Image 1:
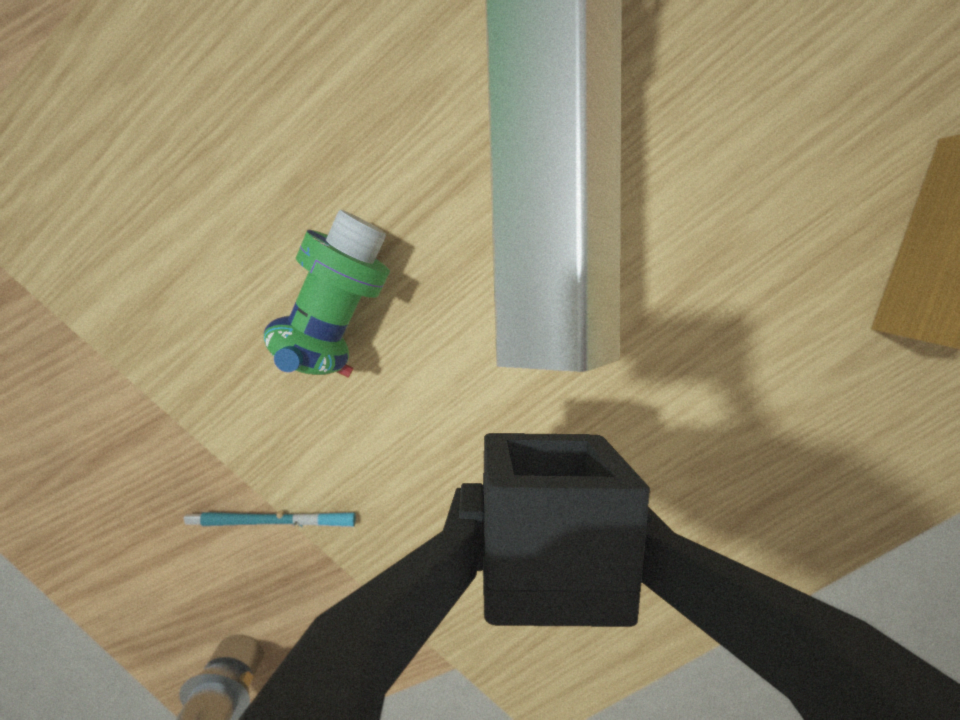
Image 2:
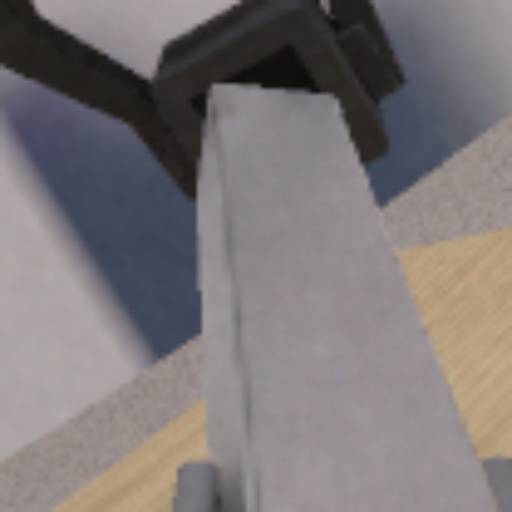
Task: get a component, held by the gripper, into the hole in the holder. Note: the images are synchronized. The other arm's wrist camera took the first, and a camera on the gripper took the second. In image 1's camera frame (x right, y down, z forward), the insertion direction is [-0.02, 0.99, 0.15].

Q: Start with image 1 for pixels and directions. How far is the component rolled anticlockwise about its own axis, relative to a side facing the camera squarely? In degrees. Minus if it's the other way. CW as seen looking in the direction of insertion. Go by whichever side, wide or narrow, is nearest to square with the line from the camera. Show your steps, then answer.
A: Across its tip, its midline runs from (518, 360) to (605, 365)
Square to the camera, that would run from (512, 363) to (607, 362)
So it's rolled about 26° clockwise
Final answer: -26
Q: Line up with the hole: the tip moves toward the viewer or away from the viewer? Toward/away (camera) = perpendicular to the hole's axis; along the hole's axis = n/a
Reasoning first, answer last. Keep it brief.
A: Image 1: tip at (558, 362), hole at (554, 456)
Image 2: tip at (266, 149), hole at (269, 120)
Let g be the gap along the axis, d the offset away from image 1's camera, and s the offset to the right in image 1
s ≈ -0.2 mm
In image 1 it looks 19.4 mm out along the axis: 0.93 g + 0.37 d = 19.4
In image 2 it looks 4.5 mm out along the axis: 0.29 g + 0.9 d + 0.31 s = 4.5
Solving: g = 21.6 mm, d = -1.9 mm
Final answer: Away
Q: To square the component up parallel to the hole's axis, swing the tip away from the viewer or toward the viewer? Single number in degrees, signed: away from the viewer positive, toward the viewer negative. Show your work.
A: If it were straight, the component would be seen about 81° from end-on
It's seen about 83° from end-on
Its tail end leans 83 - 81 = 2° away from the viewer, so its tip points toward the viewer
Final answer: 2
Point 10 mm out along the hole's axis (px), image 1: (557, 413)
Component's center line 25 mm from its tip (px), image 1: (557, 242)
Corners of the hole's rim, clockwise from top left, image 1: (506, 439), (587, 441), (615, 476), (514, 475)
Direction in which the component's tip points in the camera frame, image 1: [0.04, 0.99, 0.12]
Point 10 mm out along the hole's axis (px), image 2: (269, 137)
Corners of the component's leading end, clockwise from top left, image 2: (210, 81), (338, 95), (321, 213), (195, 201)
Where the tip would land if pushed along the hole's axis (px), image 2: (267, 110)
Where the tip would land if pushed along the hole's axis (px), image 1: (554, 459)
